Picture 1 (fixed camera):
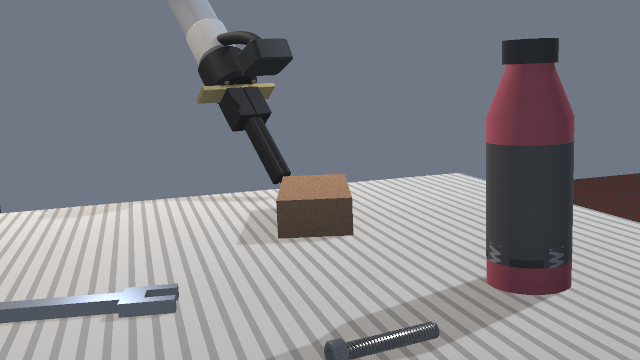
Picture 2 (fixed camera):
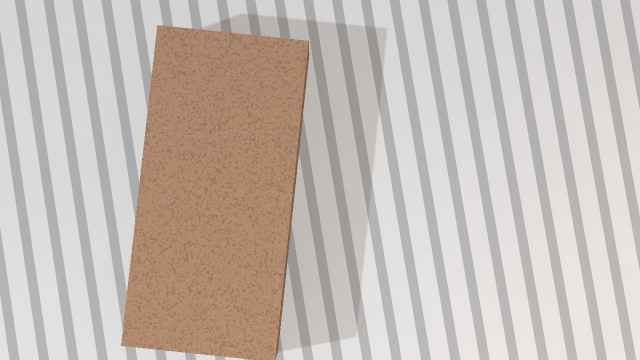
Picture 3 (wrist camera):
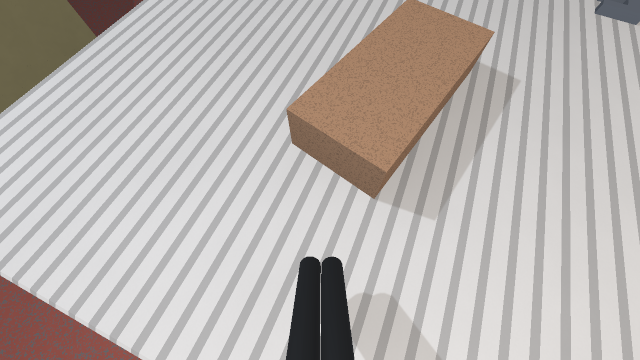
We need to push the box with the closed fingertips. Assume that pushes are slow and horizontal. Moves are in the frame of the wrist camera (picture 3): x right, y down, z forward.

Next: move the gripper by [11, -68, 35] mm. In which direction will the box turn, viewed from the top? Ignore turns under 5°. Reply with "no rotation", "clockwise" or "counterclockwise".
clockwise
